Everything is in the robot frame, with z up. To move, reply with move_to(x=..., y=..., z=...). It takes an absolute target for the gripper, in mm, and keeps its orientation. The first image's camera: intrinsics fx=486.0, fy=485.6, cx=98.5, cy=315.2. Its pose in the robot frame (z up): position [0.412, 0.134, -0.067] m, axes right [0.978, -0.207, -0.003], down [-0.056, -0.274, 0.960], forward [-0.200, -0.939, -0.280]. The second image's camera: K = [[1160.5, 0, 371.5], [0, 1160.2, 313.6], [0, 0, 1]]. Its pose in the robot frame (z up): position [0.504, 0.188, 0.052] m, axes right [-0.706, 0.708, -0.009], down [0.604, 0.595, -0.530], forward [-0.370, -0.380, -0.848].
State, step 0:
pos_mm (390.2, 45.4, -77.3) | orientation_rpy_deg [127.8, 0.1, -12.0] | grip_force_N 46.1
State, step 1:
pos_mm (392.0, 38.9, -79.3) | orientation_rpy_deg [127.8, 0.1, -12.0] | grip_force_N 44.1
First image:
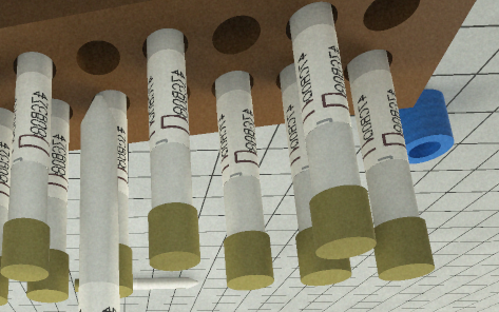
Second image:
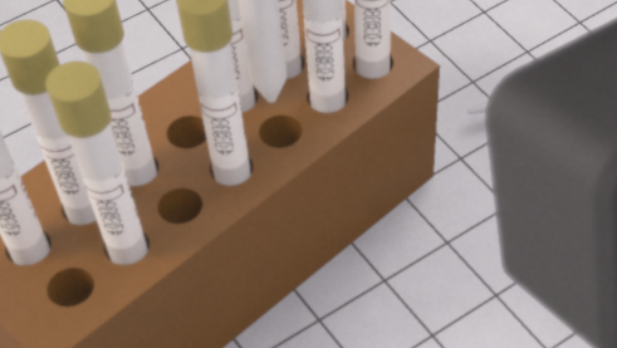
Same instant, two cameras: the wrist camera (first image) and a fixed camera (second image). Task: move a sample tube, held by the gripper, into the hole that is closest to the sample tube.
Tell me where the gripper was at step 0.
(390.2, 45.4, -77.3)
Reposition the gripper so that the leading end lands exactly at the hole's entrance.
move_to(x=392.3, y=41.3, z=-88.2)
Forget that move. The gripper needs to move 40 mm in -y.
move_to(x=392.0, y=-1.1, z=-79.3)
